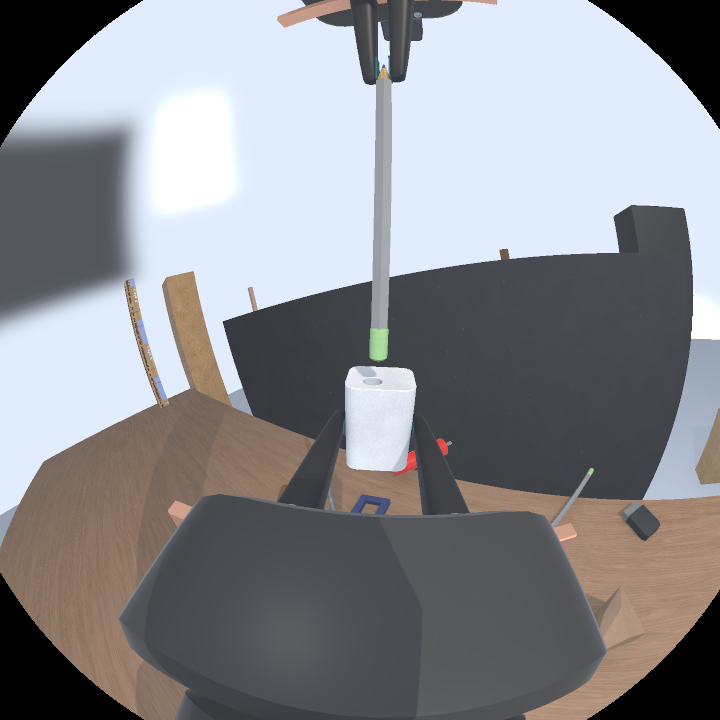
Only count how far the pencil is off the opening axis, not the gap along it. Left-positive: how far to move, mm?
2.1 mm
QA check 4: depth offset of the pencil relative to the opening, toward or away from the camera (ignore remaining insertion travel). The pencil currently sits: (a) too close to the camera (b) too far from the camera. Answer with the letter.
a
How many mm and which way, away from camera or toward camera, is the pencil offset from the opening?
2.1 mm toward the camera.
